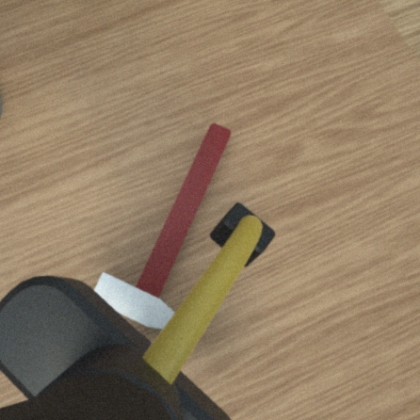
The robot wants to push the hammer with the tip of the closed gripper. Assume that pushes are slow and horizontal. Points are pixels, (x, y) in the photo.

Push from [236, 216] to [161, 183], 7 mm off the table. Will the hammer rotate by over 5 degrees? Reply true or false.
true
